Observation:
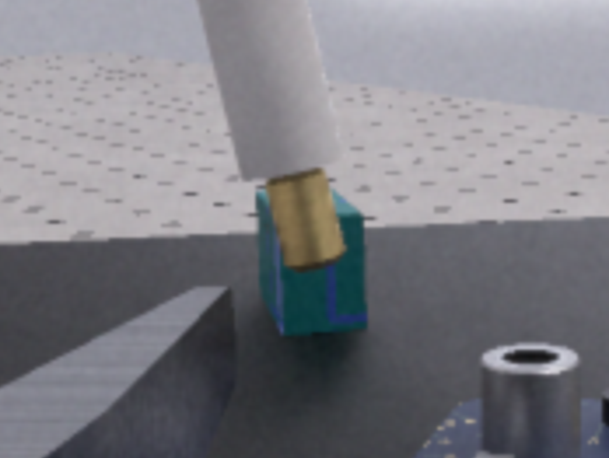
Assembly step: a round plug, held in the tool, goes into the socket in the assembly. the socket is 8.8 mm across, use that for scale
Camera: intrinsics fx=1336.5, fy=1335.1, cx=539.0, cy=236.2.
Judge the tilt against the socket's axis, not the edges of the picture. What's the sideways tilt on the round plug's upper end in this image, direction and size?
Left, 11°
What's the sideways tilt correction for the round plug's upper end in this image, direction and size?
Right, 11°
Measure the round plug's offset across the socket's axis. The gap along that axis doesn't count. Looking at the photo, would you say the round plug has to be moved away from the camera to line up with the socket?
Yes
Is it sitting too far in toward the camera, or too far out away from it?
Too far in toward the camera
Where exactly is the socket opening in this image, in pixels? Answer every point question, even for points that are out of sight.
(530, 357)
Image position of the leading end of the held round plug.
(316, 266)
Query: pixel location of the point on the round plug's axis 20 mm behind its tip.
(282, 125)
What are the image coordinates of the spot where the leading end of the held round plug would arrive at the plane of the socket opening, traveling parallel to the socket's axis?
(321, 378)
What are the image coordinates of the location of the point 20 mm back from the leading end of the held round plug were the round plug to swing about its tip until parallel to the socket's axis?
(311, 122)
